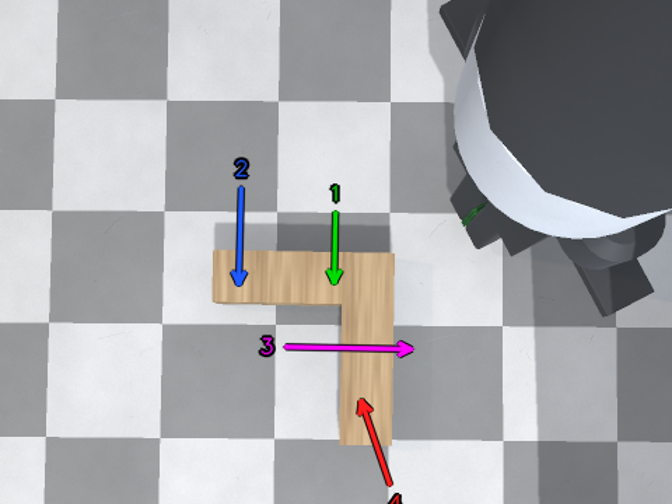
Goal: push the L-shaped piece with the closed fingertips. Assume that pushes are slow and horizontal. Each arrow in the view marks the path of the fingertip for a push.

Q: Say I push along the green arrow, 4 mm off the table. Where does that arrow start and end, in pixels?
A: From (335, 212) to (334, 282)

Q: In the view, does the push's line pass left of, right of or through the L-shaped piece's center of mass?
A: Through it

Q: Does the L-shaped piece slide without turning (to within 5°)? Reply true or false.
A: true
